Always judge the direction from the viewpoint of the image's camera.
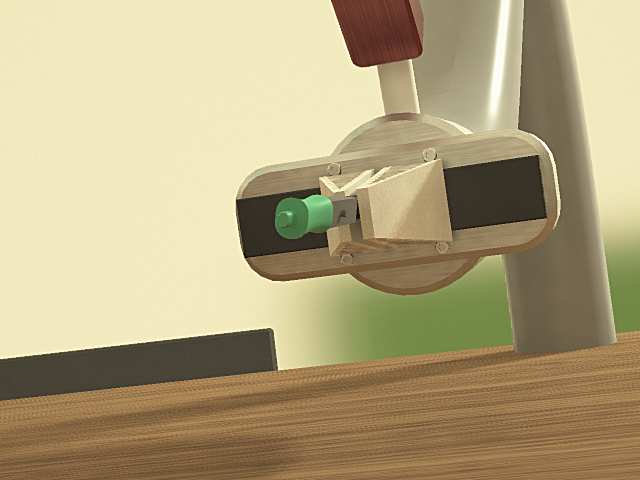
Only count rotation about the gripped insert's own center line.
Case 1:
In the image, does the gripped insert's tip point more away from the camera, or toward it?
Toward
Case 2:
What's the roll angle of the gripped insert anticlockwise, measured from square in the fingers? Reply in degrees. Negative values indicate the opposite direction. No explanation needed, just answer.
-14
